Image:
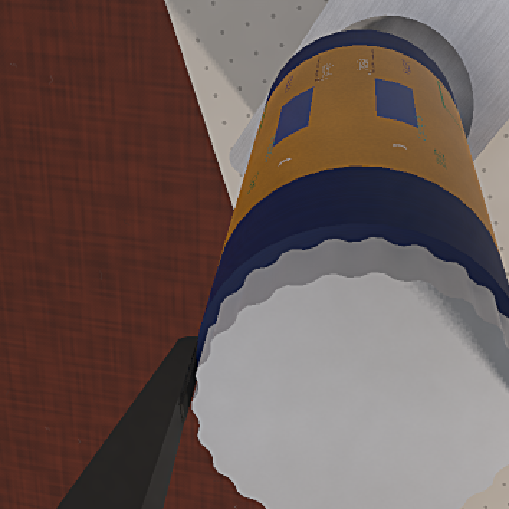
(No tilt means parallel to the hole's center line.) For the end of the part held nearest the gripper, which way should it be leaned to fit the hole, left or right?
left
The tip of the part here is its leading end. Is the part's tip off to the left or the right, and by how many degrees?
The left, 11.1°
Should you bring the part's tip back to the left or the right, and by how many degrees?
The right, 11.1°
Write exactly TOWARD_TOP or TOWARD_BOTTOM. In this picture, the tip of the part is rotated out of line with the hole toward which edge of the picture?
TOWARD_TOP
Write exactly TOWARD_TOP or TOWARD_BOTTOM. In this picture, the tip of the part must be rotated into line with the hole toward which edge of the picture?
TOWARD_BOTTOM
